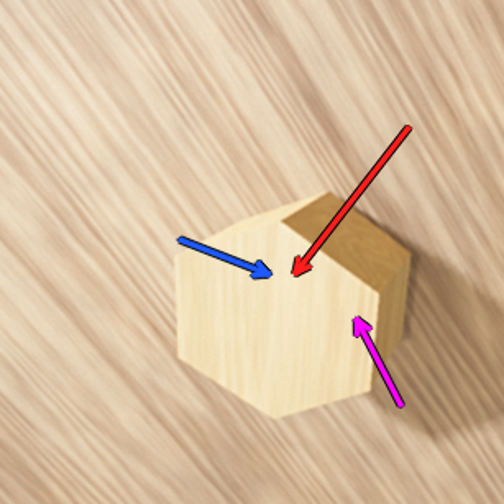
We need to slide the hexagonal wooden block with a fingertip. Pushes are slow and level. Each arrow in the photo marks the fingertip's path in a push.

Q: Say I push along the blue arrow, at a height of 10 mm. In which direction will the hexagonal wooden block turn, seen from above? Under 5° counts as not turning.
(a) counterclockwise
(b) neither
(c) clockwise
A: b
